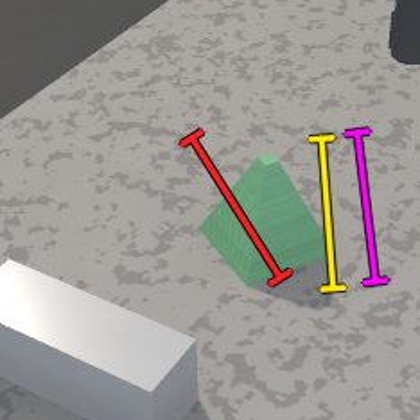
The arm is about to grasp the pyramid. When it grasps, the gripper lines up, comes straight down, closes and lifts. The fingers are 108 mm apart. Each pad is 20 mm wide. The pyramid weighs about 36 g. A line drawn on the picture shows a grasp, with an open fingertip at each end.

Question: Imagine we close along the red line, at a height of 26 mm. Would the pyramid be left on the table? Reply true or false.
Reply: false
